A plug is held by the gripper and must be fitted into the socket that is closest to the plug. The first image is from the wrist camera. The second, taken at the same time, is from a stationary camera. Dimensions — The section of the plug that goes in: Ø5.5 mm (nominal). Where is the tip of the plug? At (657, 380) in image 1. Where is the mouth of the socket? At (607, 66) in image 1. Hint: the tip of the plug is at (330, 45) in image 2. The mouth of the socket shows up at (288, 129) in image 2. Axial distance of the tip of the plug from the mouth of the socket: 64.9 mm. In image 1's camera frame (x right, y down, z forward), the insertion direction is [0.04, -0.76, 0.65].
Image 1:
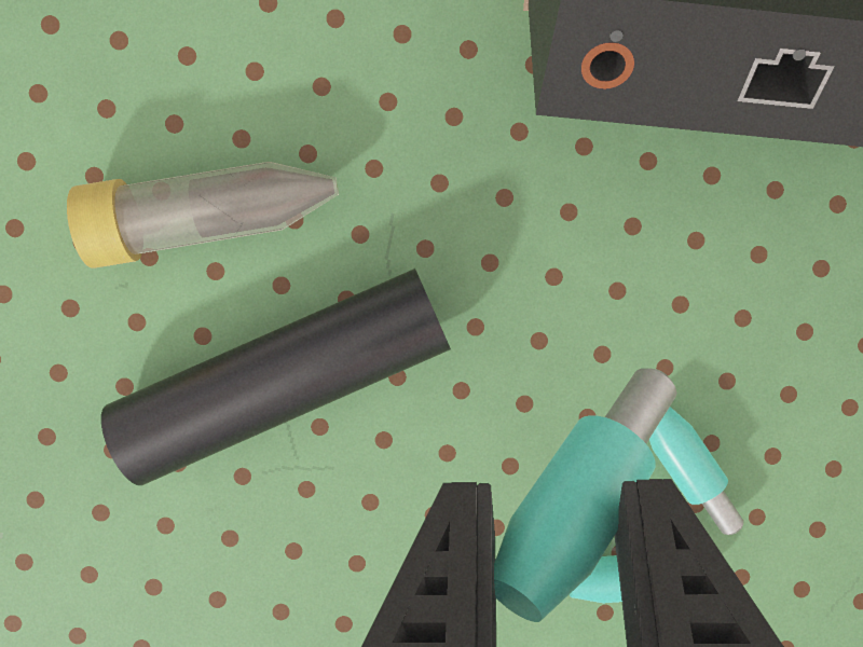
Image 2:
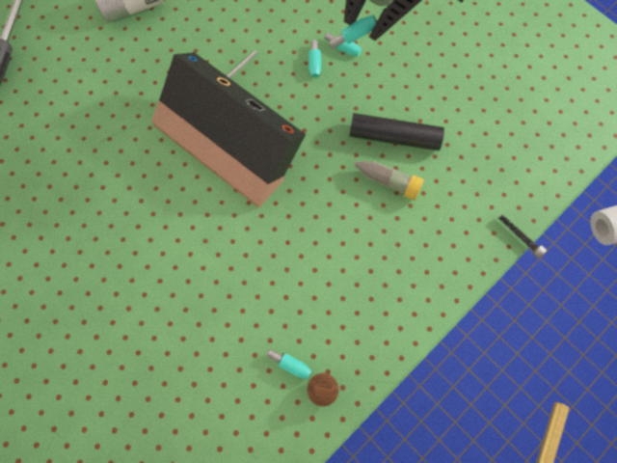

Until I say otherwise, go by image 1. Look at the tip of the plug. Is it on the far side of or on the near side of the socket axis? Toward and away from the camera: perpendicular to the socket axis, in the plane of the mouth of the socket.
far side
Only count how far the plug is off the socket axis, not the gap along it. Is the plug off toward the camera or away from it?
away
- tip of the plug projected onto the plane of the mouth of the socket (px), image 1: (605, 73)
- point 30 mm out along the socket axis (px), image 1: (627, 181)
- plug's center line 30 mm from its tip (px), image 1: (526, 581)
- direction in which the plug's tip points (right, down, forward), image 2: [-0.83, 0.31, 0.47]
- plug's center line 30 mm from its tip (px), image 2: (372, 21)
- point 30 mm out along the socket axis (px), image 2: (306, 92)
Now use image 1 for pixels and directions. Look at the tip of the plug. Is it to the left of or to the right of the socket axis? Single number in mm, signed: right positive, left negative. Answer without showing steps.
-0.5
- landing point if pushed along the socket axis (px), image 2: (288, 128)
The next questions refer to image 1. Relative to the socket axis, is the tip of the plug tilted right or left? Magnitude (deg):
right, 32.5 degrees
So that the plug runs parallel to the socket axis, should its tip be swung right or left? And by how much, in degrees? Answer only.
left, 32.5 degrees
